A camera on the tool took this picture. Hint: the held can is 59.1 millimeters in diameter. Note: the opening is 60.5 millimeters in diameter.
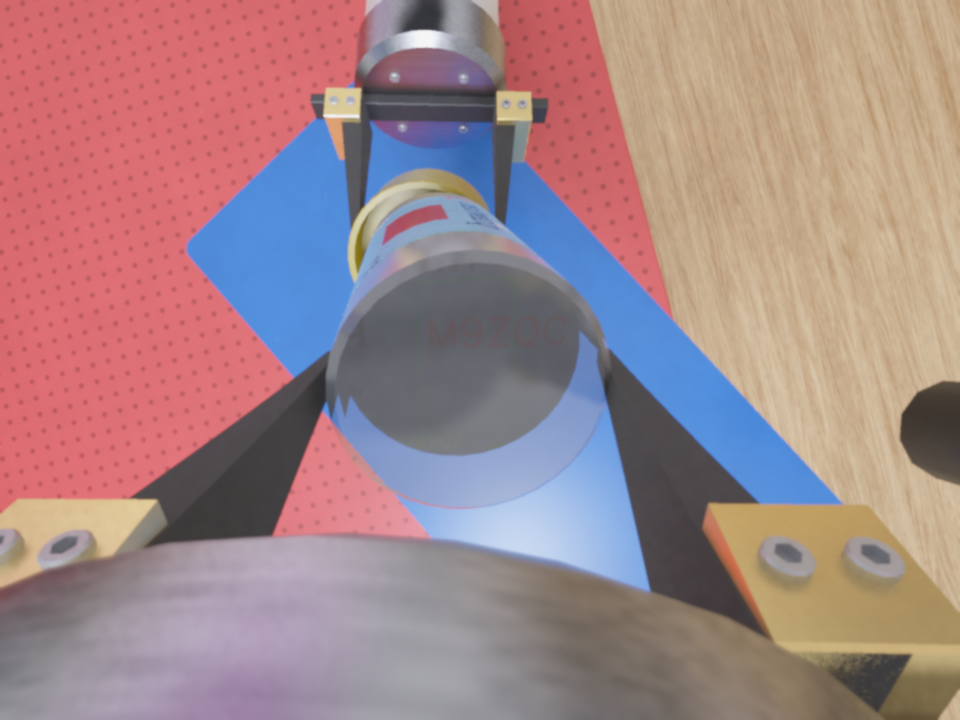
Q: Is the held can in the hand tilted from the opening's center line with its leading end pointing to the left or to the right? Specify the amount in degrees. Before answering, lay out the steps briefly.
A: Leading end at (439, 266)
50 mm back along its center line: (448, 300)
If it were straight, that would be at (433, 309)
The difference has a component of 12.8 px to the right
At about 3.07 px/mm, that's 12.8 / 3.07 = 4.2 mm
Its back end leans asin(4.2 / 50) = 5° that way, so its leading end points to the left
=> Left, 5°

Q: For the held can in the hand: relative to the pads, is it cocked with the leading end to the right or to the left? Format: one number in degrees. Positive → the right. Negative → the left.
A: -10

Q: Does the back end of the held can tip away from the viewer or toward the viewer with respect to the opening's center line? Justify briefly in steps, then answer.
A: Leading end at (439, 266)
50 mm back along its center line: (448, 300)
If it were straight, that would be at (433, 309)
The difference has a component of 11.0 px toward the viewer
At about 2.89 px/mm, that's 11.0 / 2.89 = 3.8 mm
Its back end leans asin(3.8 / 50) = 4° that way, so its leading end points away from the viewer
=> Toward

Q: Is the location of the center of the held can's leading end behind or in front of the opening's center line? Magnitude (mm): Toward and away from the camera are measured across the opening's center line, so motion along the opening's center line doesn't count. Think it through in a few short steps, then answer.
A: Leading end at (439, 266), opening at (424, 260)
Gap along the axis ≈ 12.9 mm
Pushed straight in, it lands at (440, 258)
Its miss has a component of 5.2 px toward the viewer
Scale that way ≈ 2.24 px/mm
Offset = 5.2 / 2.24 = 2.3 mm
=> In front, 2.3 mm

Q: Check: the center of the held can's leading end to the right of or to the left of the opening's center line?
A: Right

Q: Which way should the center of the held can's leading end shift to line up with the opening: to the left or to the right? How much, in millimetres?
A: Left, 6.8 mm

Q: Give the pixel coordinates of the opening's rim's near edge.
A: (437, 189)

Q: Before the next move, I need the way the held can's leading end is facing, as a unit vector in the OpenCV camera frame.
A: [-0.13, -0.39, 0.91]

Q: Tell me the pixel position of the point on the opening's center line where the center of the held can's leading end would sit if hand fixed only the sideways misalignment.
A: (422, 268)
